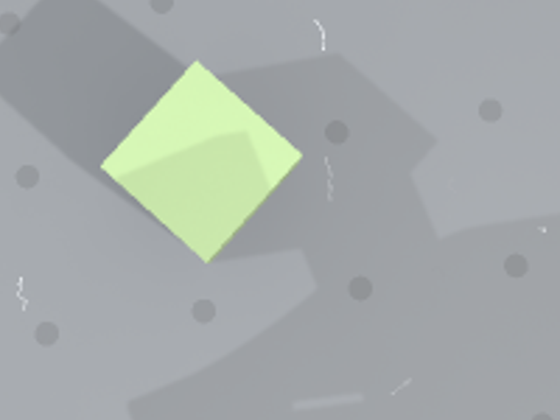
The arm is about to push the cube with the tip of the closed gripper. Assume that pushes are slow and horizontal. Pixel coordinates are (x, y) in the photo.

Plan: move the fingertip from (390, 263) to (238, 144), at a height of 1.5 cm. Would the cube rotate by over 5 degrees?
Yes.
